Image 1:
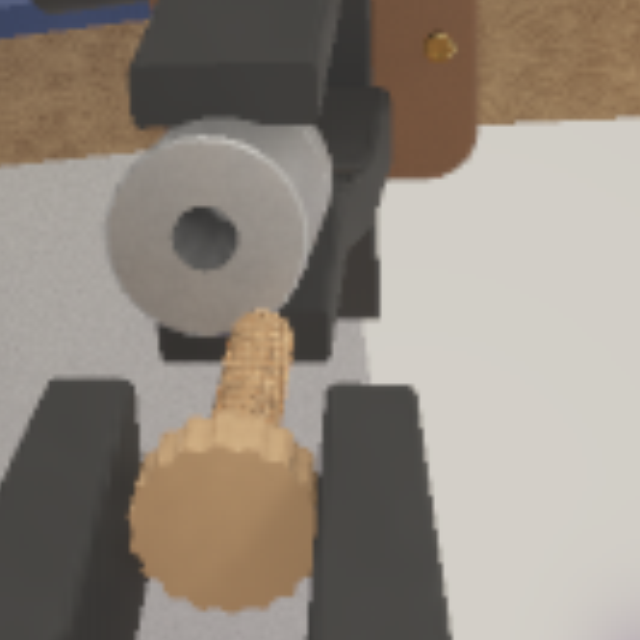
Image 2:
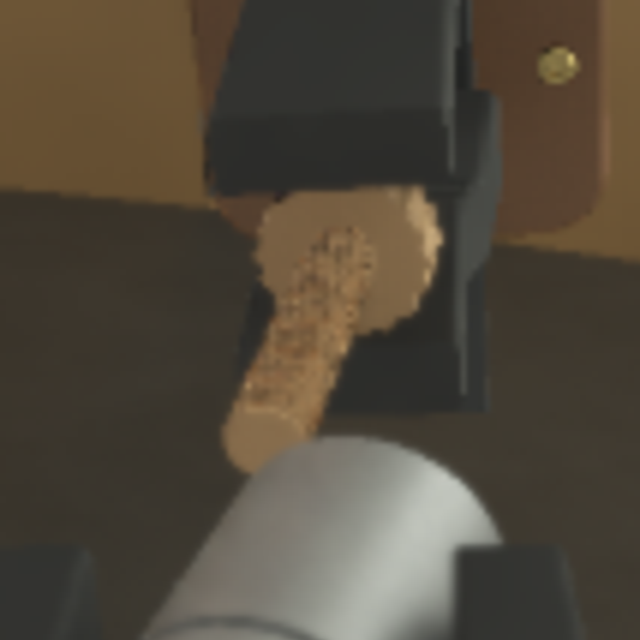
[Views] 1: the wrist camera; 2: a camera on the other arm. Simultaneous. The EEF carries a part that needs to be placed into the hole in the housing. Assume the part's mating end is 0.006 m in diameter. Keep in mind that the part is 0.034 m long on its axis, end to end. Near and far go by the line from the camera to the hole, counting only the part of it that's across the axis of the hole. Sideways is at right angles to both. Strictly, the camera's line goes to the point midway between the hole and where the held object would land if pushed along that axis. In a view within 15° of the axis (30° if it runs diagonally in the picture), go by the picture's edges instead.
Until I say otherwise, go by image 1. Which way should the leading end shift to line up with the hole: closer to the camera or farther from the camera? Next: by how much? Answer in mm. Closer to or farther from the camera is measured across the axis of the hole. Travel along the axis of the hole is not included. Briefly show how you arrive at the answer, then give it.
Image 1: leading end at (262, 338), hole at (204, 238)
Image 2: leading end at (264, 444), hole at (369, 560)
Let g be the gap along the axis, d the offset away from image 1's camera, and s the offset to the right in image 1
s ≈ 9.0 mm
In image 1 it looks 4.7 mm out along the axis: 0.28 g + 0.95 d - 0.11 s = 4.7
In image 2 it looks 3.5 mm out along the axis: 0.61 g - 0.64 d + 0.46 s = 3.5
Solving: g = 4.0 mm, d = 4.8 mm
=> Closer, 4.8 mm

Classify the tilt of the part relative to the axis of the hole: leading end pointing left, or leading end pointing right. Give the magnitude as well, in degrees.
Left, 5 degrees

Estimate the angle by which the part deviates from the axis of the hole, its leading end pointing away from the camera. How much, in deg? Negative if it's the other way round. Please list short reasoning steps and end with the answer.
If it were straight, the part would be seen about 19° from end-on
It's seen about 25° from end-on
Its rear end leans 25 - 19 = 6° farther from the camera, so its leading end points closer to the camera
=> -6
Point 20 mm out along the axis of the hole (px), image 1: (165, 297)
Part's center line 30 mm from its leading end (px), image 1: (229, 506)
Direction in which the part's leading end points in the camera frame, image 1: [-0.01, -0.53, 0.85]
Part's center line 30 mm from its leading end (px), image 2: (345, 251)
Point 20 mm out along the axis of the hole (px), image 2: (447, 418)
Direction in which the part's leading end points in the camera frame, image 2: [-0.14, 0.64, -0.76]
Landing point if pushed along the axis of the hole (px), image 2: (244, 473)
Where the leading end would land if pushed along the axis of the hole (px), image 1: (267, 326)
